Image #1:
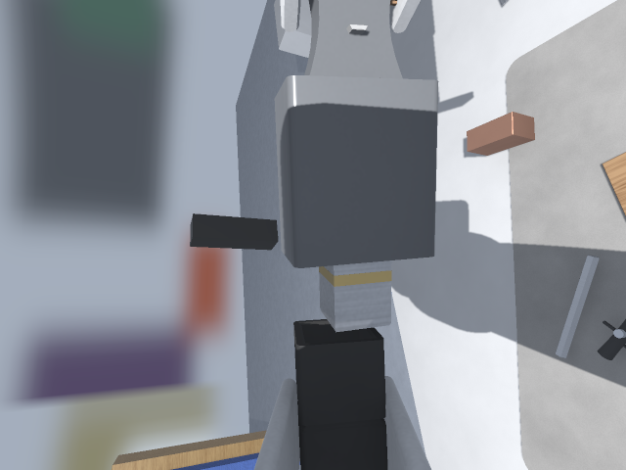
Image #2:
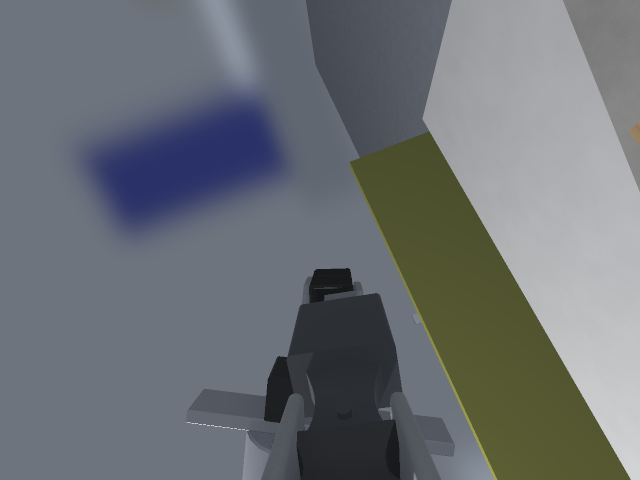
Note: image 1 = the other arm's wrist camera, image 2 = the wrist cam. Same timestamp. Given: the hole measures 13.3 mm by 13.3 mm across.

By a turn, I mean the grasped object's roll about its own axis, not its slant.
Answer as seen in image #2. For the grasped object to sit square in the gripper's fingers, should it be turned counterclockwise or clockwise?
Clockwise

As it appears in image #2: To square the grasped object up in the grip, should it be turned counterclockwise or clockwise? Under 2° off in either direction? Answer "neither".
Clockwise

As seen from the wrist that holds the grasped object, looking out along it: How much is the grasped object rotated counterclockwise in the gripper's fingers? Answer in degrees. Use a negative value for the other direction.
7
